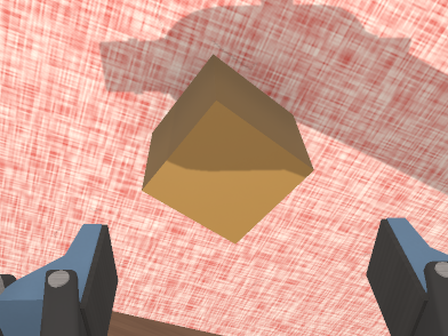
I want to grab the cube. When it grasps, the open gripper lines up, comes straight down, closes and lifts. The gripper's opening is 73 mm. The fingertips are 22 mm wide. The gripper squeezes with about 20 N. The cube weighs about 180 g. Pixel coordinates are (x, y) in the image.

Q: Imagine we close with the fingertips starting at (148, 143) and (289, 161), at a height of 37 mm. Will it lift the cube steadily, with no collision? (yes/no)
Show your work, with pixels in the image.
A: Way in: a finger hits the cube at (303, 166).
Answer: no
